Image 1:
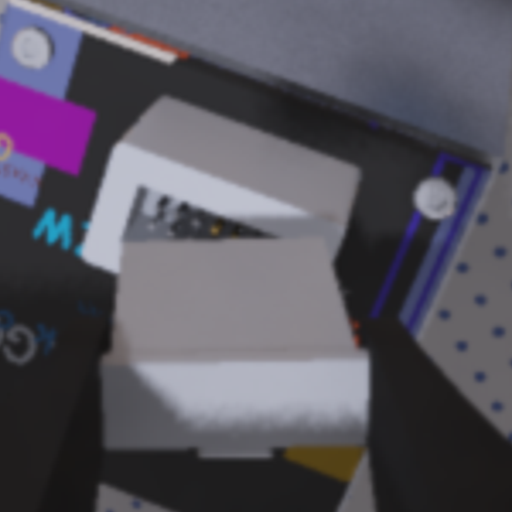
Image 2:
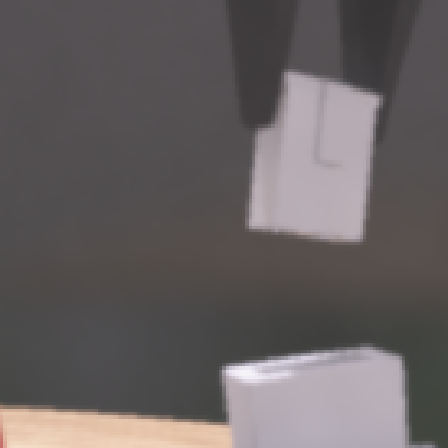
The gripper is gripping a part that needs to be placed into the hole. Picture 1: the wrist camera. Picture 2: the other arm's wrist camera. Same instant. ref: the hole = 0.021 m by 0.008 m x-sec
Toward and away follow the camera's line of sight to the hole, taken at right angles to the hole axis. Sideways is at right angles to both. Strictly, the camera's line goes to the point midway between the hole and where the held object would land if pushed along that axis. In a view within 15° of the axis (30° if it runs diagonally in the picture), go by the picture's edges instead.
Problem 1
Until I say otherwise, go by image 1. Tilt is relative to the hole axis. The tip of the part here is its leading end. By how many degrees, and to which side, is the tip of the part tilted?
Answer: 12° to the left
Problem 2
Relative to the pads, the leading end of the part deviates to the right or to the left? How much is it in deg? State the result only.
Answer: 3° left
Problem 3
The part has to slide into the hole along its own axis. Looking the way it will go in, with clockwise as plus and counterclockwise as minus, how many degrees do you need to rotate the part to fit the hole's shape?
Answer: +19°
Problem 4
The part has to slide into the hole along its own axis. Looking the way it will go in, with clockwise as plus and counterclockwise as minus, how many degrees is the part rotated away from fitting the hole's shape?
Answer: -19°
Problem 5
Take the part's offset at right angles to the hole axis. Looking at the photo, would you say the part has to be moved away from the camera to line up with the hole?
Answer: Yes
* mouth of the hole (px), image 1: (209, 243)
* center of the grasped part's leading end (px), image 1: (222, 272)
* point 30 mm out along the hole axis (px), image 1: (154, 343)
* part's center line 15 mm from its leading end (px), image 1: (228, 334)
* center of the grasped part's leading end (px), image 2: (306, 234)
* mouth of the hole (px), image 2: (311, 363)
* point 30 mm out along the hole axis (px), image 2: (296, 200)
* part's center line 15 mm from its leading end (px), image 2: (313, 156)
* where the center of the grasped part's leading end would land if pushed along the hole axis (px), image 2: (317, 355)
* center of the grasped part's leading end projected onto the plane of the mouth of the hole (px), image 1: (257, 202)
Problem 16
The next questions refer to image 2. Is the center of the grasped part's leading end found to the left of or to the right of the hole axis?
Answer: right
